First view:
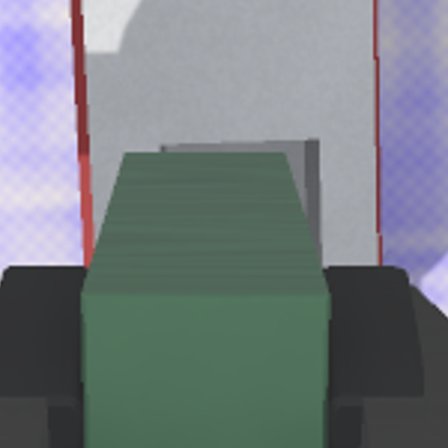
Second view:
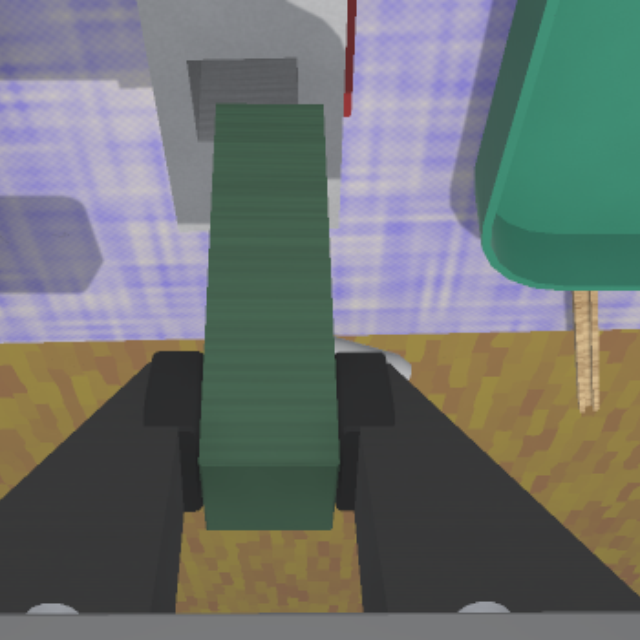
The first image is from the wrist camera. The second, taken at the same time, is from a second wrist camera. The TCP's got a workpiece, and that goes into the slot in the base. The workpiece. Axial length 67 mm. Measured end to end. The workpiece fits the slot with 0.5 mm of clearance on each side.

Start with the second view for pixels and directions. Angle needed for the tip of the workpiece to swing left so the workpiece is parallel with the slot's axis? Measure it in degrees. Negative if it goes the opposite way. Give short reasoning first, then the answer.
Tip at [269, 145]
50 mm back along its center line: [269, 390]
If it were straight, that would be at [269, 409]
The difference has a component of 1.0 px left
At about 7.18 px/mm, that's 1.0 / 7.18 = 0.1 mm
Its rear end leans asin(0.1 / 50) = 0° that way
=> 0

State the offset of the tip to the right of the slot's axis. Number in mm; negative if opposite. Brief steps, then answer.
Tip at [269, 145], slot at [245, 101]
Gap along the axis ≈ 10.0 mm
Pushed straight in, it lands at [269, 101]
Its miss has a component of 24.6 px right
Scale that way ≈ 5.89 px/mm
Offset = 24.6 / 5.89 = 4.2 mm
=> 4.2

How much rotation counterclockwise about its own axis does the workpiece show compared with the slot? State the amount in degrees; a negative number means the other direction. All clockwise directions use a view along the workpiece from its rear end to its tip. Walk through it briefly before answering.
Across its tip, its midline runs from [218, 145] to [321, 146]
Matched to the slot, that would run from [218, 146] to [321, 144]
So it's rolled about 2° clockwise
=> -2

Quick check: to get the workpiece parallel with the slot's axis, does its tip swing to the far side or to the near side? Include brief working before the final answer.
If it were straight, the workpiece would be seen about 46° from end-on
It's seen about 40° from end-on
Its rear end leans 46 - 40 = 6° to the near side, so its tip points to the far side
=> Near side

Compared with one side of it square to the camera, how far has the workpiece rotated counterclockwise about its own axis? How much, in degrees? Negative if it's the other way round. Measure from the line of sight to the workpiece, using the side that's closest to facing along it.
0
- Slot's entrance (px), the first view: [241, 222]
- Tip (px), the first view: [204, 231]
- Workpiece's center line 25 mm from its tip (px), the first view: [205, 281]
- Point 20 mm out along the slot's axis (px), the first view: [245, 239]
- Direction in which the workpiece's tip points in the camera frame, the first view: [-0.02, -0.29, 0.96]
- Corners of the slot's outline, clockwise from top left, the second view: [186, 60], [297, 57], [298, 139], [197, 141]
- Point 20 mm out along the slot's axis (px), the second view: [243, 192]
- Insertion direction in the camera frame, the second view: [-0.01, -0.89, 0.46]
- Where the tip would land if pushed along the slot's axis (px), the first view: [205, 223]

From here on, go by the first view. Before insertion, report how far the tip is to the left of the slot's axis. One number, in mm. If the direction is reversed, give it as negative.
4.2

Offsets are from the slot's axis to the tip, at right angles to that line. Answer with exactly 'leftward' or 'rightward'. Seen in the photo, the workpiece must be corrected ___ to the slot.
rightward

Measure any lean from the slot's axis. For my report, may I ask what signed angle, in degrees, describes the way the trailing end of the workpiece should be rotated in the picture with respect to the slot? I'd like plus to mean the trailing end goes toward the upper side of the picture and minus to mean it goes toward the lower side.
+6°
